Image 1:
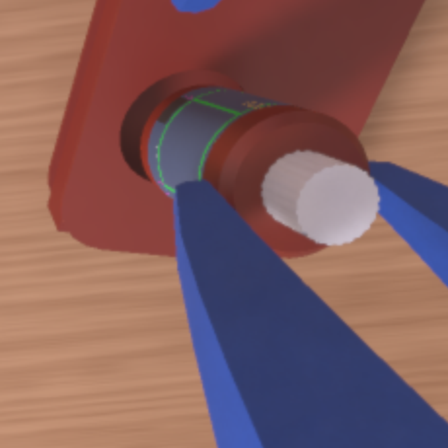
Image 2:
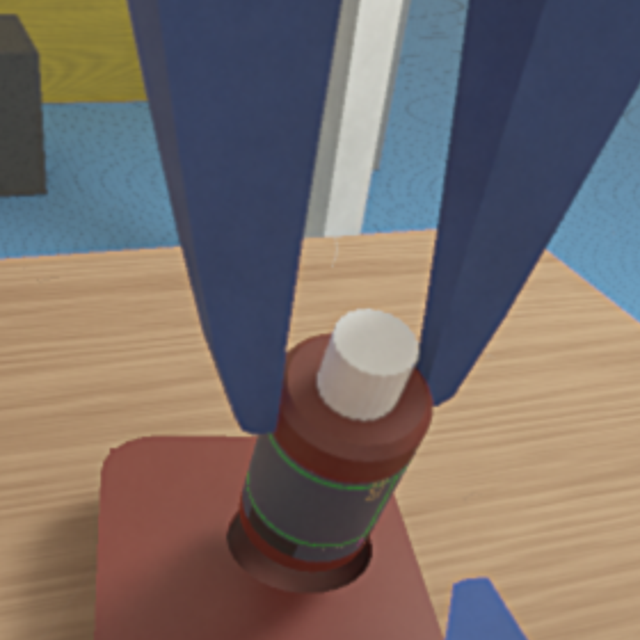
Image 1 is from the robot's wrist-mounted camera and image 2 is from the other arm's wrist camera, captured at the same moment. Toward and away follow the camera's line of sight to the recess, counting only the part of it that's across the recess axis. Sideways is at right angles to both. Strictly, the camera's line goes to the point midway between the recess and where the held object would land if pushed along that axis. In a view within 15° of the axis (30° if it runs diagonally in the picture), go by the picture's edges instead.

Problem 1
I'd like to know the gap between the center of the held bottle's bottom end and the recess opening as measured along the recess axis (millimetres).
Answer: 7

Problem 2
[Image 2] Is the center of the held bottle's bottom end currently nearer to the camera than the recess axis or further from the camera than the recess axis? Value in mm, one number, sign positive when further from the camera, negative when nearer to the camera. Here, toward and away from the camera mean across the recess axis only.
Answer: 0

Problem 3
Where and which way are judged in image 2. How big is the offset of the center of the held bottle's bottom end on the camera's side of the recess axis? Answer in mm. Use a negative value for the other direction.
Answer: 0

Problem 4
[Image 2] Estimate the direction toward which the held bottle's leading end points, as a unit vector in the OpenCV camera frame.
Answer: [-0.14, 0.51, 0.85]

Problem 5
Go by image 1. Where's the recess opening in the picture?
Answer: (185, 129)

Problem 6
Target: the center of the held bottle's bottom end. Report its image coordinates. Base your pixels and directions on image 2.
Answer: (303, 517)

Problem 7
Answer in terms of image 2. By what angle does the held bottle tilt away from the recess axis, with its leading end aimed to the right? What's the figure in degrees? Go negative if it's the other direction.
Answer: -7

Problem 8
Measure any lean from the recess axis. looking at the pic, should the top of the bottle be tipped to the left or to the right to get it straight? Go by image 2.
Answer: left

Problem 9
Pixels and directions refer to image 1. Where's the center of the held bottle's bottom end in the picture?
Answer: (196, 142)

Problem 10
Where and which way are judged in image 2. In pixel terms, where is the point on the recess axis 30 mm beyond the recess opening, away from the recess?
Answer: (318, 433)

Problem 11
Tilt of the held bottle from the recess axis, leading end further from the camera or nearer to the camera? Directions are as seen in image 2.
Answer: further

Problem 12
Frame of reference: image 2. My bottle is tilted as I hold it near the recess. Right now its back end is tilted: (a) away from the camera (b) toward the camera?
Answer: b

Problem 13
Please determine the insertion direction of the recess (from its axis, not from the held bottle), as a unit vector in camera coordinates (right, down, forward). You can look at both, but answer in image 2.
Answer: [-0.08, 0.75, 0.66]

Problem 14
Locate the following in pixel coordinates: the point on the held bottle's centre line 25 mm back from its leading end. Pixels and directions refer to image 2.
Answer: (329, 453)

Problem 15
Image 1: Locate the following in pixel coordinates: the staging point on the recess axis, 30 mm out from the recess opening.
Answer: (235, 192)

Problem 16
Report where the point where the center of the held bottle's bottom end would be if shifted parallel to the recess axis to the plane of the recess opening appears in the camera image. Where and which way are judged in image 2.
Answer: (299, 540)

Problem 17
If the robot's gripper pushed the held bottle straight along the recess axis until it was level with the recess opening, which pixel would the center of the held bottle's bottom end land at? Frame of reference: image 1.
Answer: (186, 129)

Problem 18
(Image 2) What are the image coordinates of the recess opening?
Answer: (299, 540)

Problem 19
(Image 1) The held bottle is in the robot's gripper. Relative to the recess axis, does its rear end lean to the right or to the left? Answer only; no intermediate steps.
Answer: right

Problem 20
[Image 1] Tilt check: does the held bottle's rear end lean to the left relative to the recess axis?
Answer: no

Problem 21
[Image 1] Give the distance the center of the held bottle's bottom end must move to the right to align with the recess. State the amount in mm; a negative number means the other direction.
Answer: 0
